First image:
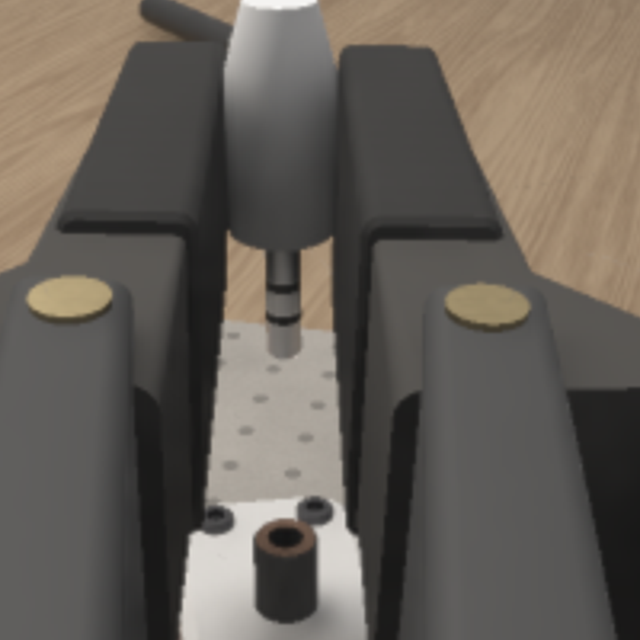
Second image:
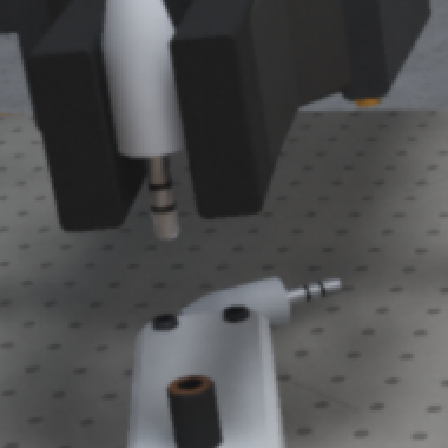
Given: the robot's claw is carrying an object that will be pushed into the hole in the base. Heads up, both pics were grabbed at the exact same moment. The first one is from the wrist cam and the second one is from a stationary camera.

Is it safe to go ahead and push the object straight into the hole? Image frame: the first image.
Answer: Yes. It's lined up and straight, so slide it straight in.
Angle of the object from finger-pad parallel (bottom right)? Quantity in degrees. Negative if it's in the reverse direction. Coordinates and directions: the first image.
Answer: 2
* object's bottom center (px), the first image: (284, 353)
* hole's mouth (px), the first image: (285, 537)
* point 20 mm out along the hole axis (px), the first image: (284, 385)
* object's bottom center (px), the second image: (167, 236)
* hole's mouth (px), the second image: (190, 384)
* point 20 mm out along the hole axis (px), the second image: (171, 261)
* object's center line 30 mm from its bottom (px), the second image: (138, 35)
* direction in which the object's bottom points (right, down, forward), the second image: [0.10, 0.91, 0.40]
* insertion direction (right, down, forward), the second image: [0.11, 0.91, 0.40]
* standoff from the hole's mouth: 24 mm
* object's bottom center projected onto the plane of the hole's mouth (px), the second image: (190, 384)
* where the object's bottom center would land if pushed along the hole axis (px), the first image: (285, 537)
